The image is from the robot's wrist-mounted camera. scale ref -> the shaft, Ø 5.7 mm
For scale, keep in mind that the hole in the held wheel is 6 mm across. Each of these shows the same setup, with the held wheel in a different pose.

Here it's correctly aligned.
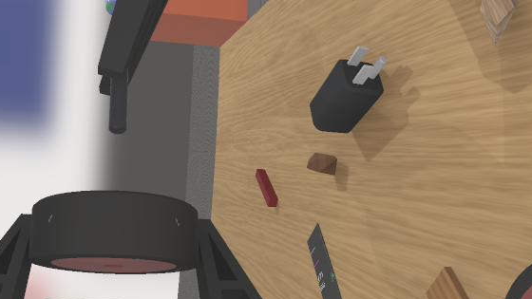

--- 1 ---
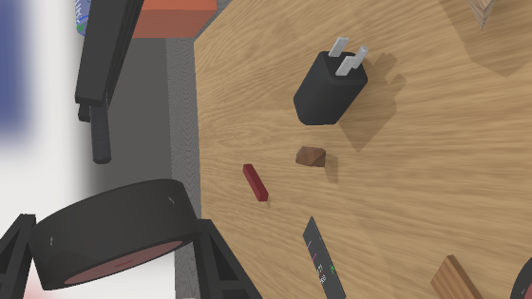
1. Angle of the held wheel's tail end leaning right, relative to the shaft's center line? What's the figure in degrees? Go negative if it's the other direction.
14.7
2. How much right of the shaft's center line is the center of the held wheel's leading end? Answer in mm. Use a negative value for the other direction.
-0.2
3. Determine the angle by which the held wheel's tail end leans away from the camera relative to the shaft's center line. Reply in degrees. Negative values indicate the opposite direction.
0.3

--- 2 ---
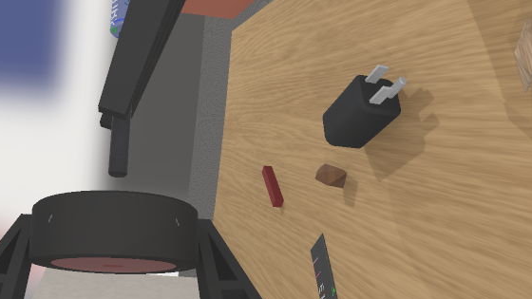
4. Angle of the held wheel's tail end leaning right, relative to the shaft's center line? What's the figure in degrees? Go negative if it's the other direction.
2.0
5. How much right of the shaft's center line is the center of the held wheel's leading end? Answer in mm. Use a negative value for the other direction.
0.0
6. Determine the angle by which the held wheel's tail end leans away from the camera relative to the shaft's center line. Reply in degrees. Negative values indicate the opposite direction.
-4.3

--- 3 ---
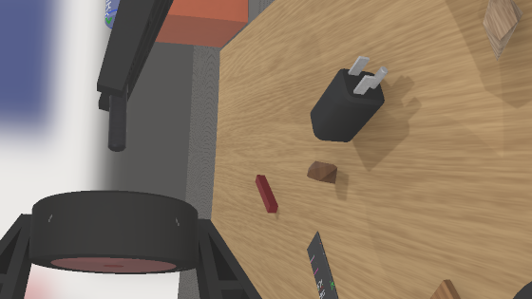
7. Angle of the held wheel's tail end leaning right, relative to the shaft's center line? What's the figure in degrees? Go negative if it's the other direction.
0.0
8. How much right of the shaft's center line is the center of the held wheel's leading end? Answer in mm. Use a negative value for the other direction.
0.0
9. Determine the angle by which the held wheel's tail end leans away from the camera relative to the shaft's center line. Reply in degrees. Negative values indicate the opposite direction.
0.0

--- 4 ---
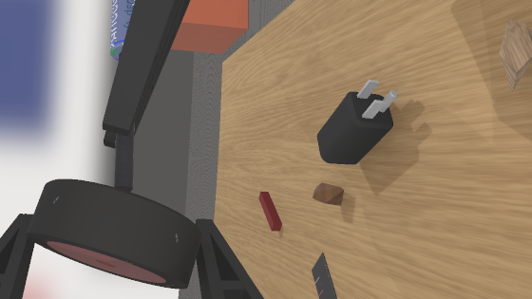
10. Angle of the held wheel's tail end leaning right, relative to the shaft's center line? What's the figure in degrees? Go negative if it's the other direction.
-16.2
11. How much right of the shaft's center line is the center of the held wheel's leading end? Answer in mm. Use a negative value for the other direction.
0.0
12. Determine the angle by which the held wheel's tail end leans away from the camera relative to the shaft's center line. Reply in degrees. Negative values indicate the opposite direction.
0.1

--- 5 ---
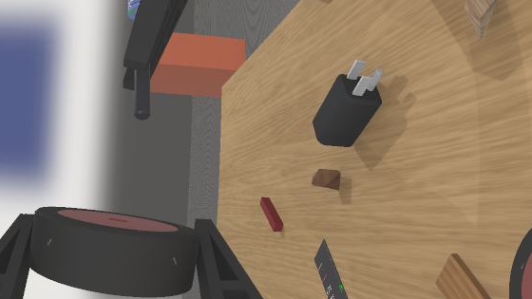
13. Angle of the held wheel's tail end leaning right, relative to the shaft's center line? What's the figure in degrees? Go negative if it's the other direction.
-7.3
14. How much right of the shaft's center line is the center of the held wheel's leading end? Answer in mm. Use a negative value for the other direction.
-6.9
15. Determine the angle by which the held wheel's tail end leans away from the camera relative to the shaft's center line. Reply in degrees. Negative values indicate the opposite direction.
24.8

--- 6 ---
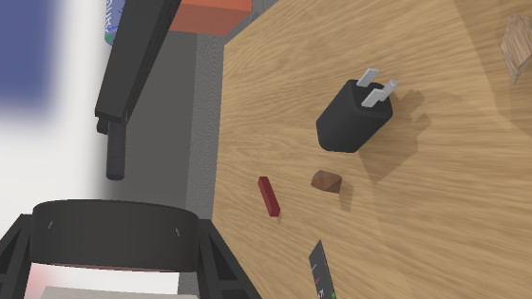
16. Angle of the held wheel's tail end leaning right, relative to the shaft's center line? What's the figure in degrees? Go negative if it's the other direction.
-1.0
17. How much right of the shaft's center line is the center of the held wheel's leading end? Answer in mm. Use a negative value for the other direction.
0.6
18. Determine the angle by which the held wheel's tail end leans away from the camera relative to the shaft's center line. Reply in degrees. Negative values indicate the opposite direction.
2.9

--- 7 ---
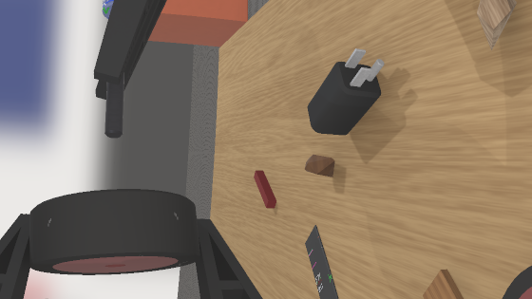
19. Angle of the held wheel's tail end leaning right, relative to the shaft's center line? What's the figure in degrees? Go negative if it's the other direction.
4.7
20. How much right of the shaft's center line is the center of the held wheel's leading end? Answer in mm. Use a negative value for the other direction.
0.5
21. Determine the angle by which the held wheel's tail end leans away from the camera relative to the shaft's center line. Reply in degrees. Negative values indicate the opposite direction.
-0.6
